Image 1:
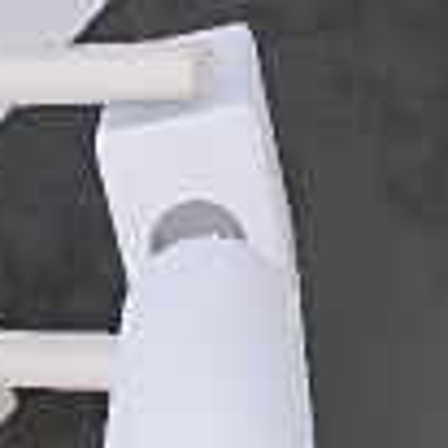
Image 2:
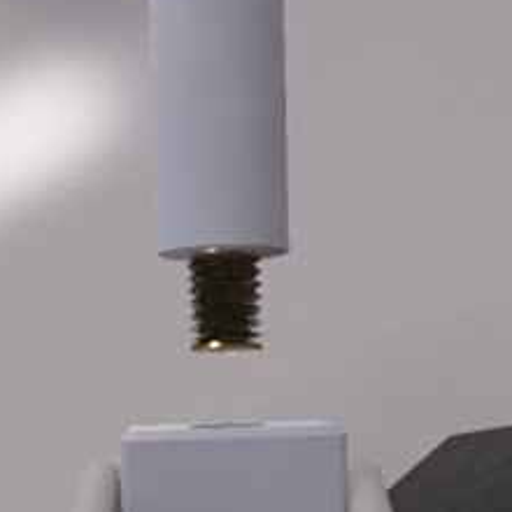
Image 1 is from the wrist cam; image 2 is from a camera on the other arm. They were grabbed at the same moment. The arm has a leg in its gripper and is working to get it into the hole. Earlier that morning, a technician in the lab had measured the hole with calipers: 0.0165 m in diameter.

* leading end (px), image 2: (226, 350)
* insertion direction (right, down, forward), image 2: [0.03, 0.99, 0.11]
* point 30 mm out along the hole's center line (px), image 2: (222, 277)
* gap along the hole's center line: 15 mm
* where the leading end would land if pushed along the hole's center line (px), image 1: (213, 248)
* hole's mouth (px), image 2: (226, 425)
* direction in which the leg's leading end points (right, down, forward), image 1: [-0.01, -0.47, 0.88]
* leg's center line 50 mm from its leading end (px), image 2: (219, 100)
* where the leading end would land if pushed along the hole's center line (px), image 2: (228, 425)
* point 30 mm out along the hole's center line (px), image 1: (195, 310)
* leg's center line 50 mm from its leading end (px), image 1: (210, 401)
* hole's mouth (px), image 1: (198, 247)
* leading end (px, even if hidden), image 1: (212, 278)
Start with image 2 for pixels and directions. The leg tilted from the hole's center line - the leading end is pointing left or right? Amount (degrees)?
0°
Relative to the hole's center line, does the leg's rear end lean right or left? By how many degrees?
0°
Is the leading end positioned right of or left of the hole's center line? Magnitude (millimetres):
0 mm
